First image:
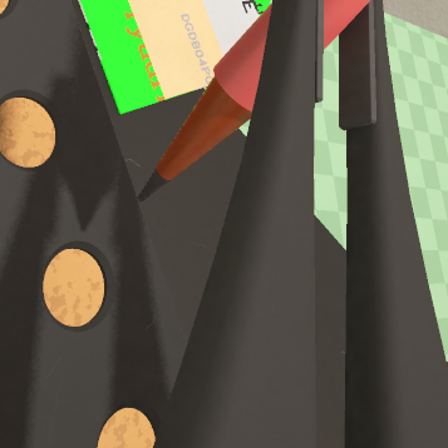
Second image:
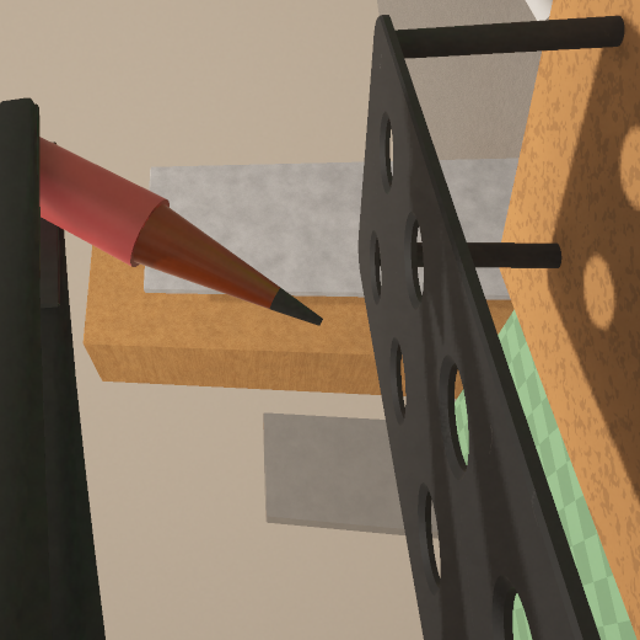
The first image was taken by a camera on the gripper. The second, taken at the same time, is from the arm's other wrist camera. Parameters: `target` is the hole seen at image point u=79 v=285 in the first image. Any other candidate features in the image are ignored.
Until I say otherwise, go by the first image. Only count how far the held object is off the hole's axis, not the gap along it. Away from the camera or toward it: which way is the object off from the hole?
away
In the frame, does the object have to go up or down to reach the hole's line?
It has to go down in the frame.
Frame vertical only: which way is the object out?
Toward the top
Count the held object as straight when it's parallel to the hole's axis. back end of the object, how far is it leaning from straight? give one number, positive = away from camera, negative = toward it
+13°
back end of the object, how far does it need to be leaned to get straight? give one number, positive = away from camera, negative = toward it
-13°
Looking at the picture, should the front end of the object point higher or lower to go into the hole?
higher
